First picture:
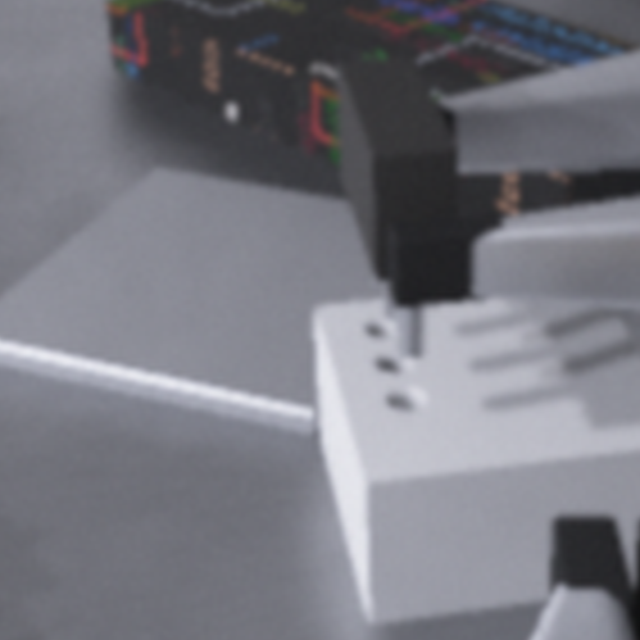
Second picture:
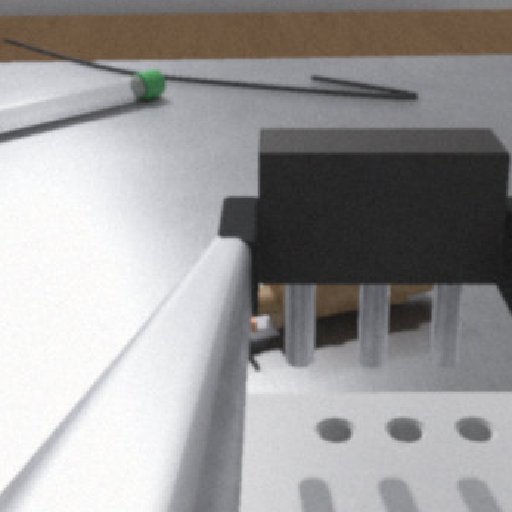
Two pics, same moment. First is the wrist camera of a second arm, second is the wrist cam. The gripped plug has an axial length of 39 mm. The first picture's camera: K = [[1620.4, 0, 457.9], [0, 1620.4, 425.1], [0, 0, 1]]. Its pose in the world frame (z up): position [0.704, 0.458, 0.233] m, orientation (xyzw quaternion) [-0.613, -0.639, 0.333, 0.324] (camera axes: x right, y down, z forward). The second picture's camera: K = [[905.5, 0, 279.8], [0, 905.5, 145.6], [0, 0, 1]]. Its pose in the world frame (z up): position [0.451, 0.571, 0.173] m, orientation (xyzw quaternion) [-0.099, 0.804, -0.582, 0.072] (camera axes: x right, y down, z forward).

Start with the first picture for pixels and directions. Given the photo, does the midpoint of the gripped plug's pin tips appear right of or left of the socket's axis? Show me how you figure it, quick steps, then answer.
Bottom at (398, 315), socket at (394, 362)
Gap along the axis ≈ 13.4 mm
Pushed straight in, it lands at (399, 381)
Its miss has a component of 4.8 px right
Scale that way ≈ 5.7 px/mm
Offset = 4.8 / 5.7 = 0.8 mm
Answer: right
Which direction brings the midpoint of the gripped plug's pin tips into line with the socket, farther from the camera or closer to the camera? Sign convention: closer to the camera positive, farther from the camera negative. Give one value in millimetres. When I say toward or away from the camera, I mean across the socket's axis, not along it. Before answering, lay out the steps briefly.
The first picture: bottom at (398, 315), socket at (394, 362)
The second picture: bottom at (372, 360), socket at (405, 429)
Let g be the gap along the axis, d the offset away from the first picture's camera, and s the offset to the right in the first picture
s ≈ 0.8 mm
In the first picture it looks 8.0 mm out along the axis: 0.85 g + 0.53 d = 8.0
In the second picture it looks -6.1 mm across the axis (right is positive): 1.0 d = -6.1
Solving: g = 13.2 mm, d = -6.1 mm
Answer: -6.1
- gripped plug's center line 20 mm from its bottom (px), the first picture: (396, 209)
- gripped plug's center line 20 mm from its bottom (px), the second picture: (375, 250)
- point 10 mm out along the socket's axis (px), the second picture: (408, 378)
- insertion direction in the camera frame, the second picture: [0.00, 0.95, 0.31]
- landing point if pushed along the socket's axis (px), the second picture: (369, 428)
